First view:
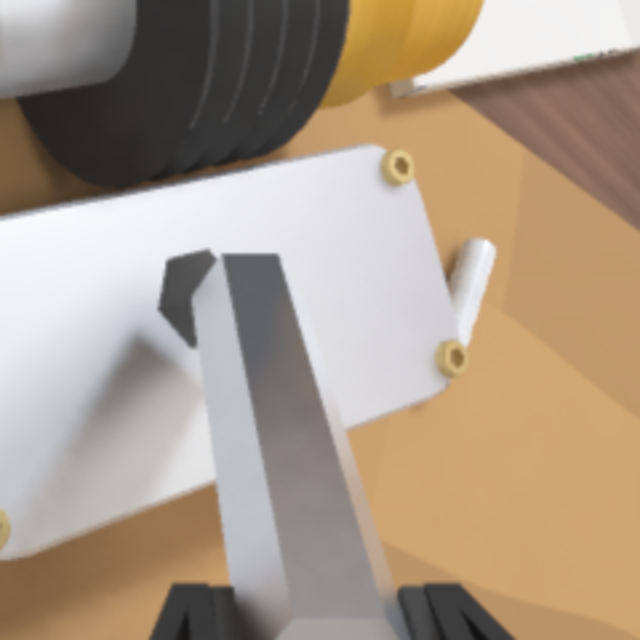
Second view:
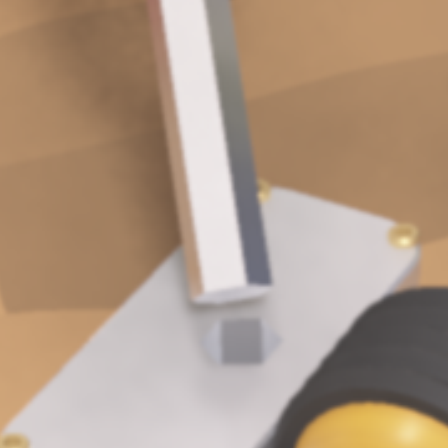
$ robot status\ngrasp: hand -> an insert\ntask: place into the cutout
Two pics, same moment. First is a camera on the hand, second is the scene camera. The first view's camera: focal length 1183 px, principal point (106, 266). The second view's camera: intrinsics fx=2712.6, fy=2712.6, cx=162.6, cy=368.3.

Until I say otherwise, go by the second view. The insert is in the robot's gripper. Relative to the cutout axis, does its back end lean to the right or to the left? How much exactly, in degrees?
Left, 7 degrees

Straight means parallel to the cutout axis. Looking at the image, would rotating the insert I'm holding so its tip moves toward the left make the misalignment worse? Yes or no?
No

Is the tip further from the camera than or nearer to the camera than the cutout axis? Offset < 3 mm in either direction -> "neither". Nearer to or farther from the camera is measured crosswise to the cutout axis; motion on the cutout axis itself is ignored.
neither

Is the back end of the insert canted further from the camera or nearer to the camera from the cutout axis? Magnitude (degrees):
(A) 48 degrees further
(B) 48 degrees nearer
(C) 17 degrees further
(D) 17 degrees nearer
A

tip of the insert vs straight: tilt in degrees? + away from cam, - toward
-48°

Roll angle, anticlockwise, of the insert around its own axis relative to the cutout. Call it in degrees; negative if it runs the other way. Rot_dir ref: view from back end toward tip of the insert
-7

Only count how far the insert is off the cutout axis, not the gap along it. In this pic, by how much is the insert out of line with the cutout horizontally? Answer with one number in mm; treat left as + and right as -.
+1 mm
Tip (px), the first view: (247, 297)
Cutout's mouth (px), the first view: (200, 298)
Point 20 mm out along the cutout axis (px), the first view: (285, 275)
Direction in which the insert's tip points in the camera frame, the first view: [0.00, -0.45, 0.89]
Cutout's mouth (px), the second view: (241, 341)
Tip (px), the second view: (232, 294)
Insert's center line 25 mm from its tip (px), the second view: (213, 166)
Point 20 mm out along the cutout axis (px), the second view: (238, 257)
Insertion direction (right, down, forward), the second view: [0.04, 0.78, 0.63]
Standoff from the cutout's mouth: 11 mm
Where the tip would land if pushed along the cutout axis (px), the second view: (233, 339)
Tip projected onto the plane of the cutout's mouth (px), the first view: (203, 308)

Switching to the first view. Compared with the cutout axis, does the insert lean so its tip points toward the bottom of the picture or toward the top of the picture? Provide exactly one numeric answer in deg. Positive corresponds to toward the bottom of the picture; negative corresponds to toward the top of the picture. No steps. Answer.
-29
